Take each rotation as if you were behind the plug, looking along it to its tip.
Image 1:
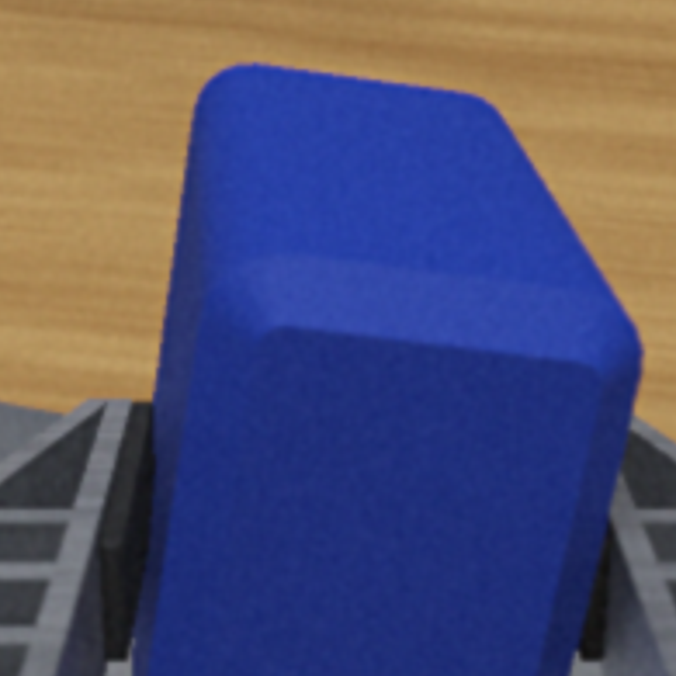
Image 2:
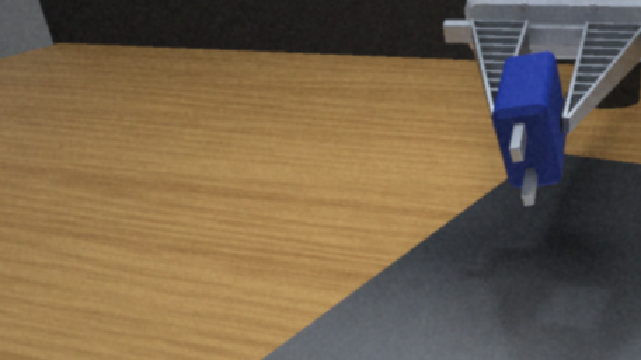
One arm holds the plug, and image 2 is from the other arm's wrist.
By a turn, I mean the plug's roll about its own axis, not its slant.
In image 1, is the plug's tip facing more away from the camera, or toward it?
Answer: Away
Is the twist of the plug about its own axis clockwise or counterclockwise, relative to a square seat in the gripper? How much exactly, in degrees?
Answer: Clockwise, 9°
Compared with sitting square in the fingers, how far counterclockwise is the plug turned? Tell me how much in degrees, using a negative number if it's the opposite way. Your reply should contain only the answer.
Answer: -9
